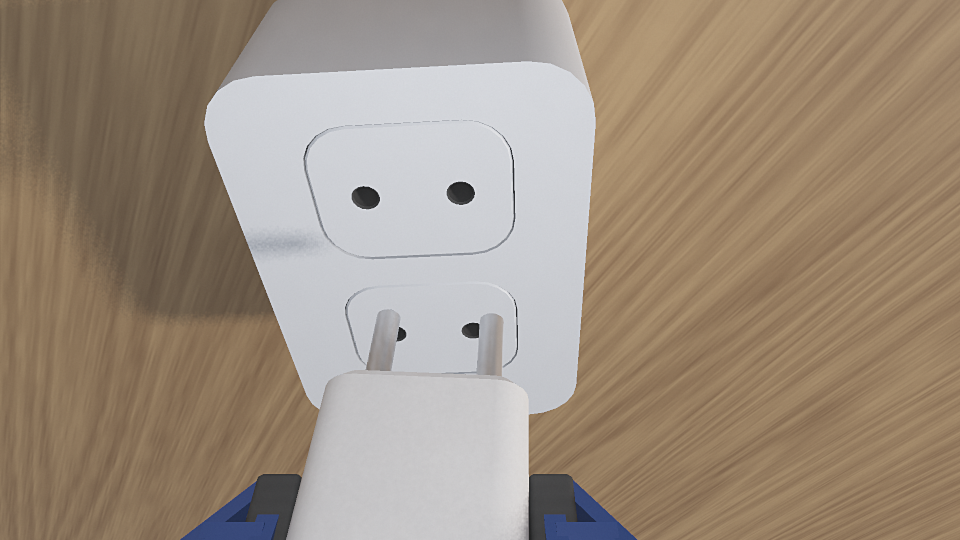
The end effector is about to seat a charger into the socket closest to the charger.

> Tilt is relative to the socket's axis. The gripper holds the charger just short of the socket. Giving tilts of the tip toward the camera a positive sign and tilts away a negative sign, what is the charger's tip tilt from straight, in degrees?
+4°
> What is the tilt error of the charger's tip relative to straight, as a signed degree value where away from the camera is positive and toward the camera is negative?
-4°
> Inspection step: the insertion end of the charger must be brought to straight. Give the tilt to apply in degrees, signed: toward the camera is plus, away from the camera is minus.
-4°
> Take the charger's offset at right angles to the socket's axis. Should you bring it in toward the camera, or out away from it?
In toward the camera
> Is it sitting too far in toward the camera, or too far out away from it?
Too far out away from it
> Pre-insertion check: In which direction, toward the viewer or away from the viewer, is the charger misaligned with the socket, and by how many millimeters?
Away from the viewer, 10.3 mm
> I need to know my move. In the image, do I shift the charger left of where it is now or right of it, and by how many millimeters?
Left of it, 7.2 mm
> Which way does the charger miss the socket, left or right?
right
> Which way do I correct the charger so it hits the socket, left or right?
left
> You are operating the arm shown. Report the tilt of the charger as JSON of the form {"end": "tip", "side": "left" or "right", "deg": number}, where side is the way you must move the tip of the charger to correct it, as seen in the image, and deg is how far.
{"end": "tip", "side": "left", "deg": 3}
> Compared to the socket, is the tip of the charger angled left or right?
Right.
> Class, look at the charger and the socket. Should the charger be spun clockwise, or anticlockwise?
anticlockwise
